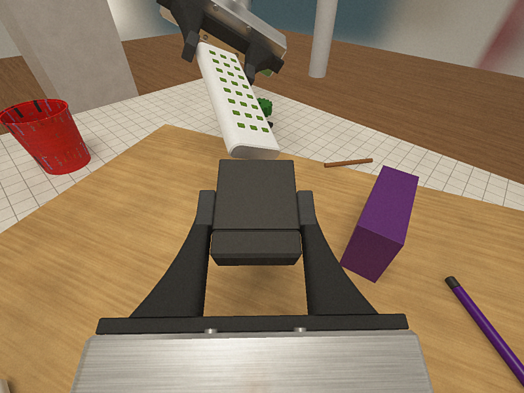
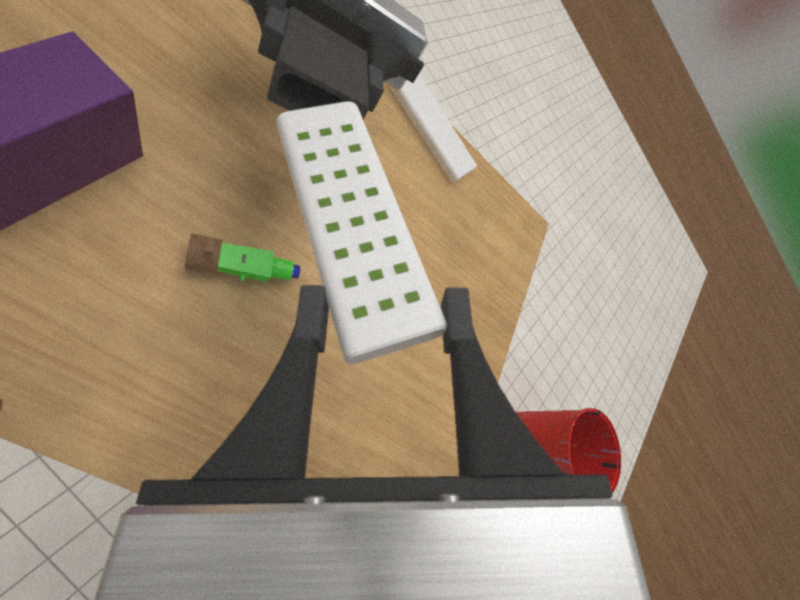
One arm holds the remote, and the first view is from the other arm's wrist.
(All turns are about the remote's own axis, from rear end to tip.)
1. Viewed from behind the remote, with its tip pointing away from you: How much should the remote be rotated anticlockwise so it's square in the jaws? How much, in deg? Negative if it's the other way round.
1.6
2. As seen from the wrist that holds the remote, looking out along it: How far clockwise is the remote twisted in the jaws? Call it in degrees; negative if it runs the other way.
1.6
